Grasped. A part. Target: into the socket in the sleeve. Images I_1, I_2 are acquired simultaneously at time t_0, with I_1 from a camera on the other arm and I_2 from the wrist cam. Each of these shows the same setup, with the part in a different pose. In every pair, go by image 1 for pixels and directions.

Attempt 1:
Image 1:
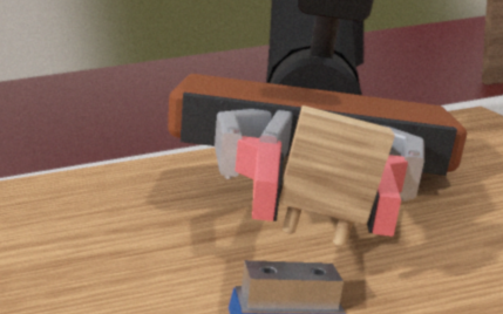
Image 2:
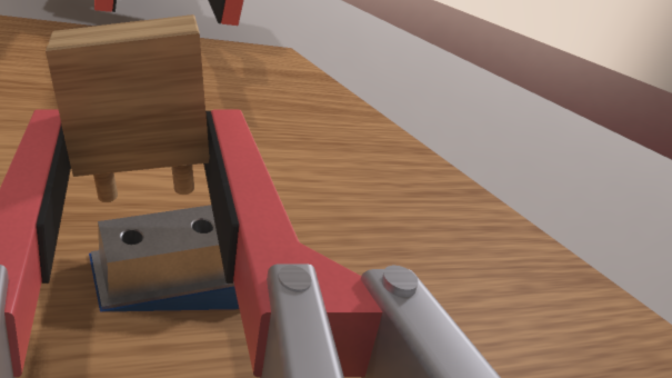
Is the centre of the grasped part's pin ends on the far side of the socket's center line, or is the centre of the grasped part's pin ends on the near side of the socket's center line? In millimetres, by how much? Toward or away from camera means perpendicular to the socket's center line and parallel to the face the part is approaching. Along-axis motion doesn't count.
far side, 2.0 mm
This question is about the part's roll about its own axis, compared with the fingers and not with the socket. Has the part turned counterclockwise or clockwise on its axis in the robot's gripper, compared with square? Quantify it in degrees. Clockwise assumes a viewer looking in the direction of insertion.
0 deg
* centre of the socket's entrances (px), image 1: (293, 270)
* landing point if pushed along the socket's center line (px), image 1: (308, 270)

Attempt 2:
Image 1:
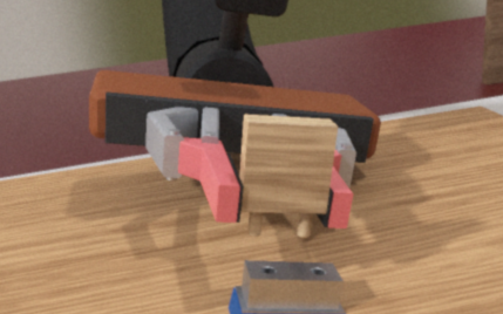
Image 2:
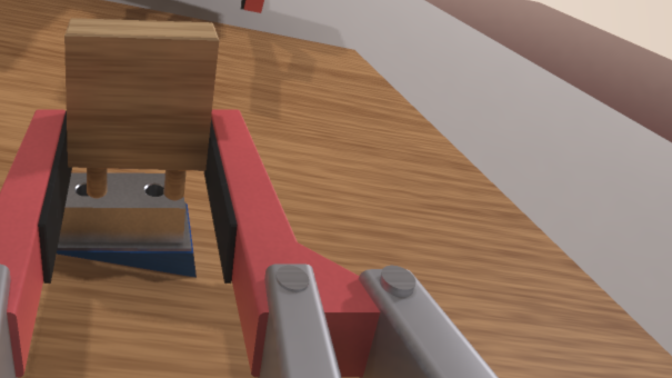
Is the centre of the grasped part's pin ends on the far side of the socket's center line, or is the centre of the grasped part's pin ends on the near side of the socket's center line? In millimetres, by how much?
far side, 11.3 mm
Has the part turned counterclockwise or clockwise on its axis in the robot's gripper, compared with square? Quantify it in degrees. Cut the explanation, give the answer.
0 deg
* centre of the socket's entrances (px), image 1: (293, 270)
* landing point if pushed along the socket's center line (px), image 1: (276, 255)

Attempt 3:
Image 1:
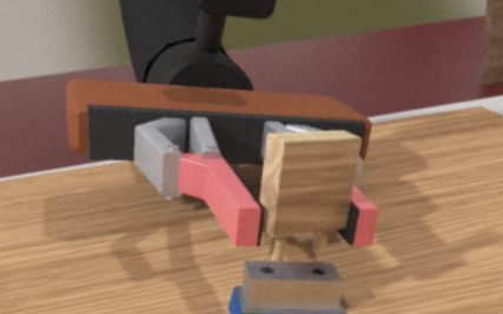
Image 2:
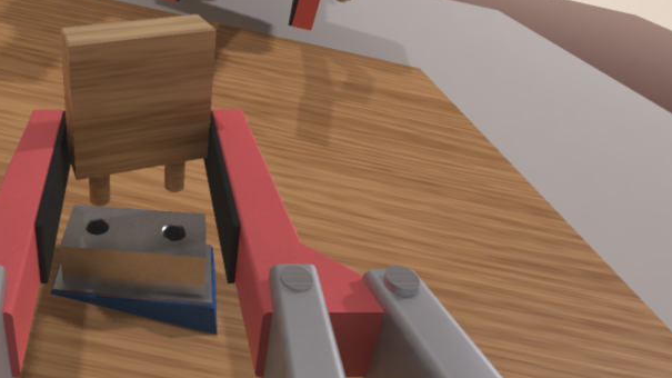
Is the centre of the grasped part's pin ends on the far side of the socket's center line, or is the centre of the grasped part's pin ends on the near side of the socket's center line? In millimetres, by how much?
near side, 3.6 mm
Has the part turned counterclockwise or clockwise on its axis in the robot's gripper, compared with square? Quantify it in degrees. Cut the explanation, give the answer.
counterclockwise, 16 deg
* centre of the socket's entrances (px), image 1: (293, 270)
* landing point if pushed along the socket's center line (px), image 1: (295, 275)

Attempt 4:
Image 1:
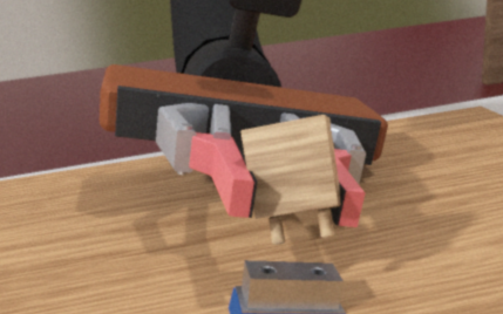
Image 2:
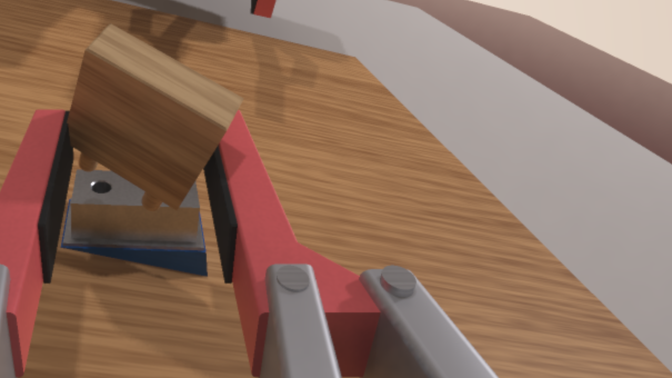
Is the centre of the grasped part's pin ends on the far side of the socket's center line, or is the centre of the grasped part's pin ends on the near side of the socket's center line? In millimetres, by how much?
far side, 10.1 mm
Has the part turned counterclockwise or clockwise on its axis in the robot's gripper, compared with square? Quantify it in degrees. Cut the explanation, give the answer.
clockwise, 28 deg
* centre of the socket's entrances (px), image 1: (293, 270)
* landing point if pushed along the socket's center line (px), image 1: (300, 260)

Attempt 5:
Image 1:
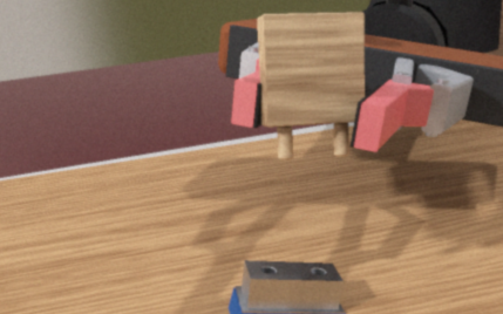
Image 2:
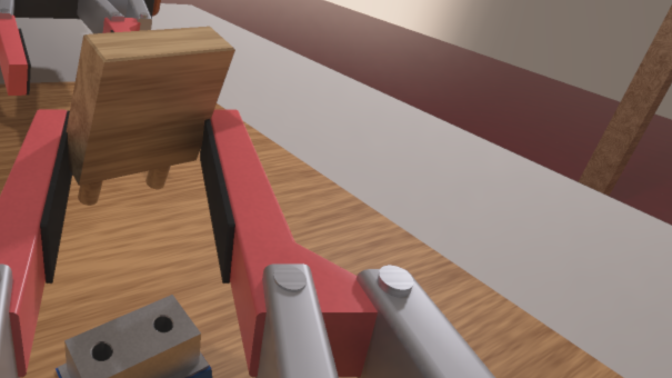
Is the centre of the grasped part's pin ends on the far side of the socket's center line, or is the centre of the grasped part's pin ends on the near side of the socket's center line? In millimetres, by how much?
near side, 6.2 mm
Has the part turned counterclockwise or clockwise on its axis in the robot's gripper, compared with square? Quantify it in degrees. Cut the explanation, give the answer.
counterclockwise, 28 deg
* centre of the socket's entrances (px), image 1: (293, 270)
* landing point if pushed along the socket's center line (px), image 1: (296, 278)

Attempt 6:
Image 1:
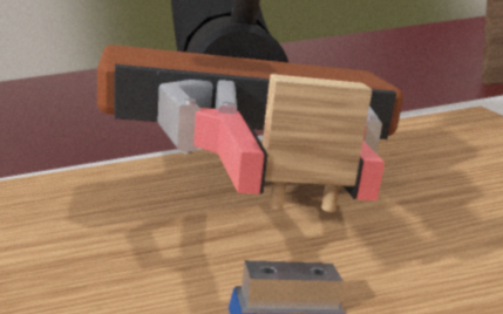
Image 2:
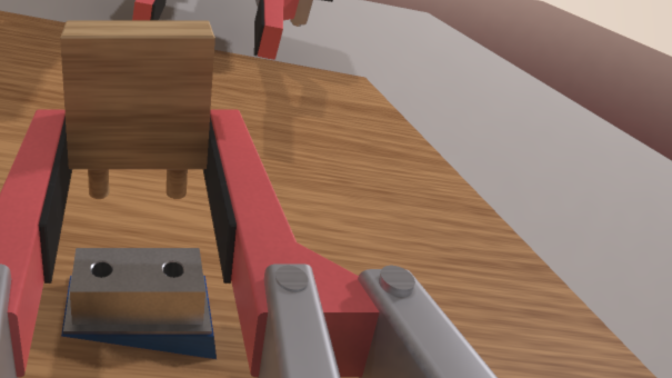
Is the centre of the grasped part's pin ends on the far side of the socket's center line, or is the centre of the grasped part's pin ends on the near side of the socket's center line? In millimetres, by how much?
0.0 mm
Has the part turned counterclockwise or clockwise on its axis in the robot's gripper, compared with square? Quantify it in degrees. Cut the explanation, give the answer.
0 deg
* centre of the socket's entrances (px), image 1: (293, 270)
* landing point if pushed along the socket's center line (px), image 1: (293, 270)
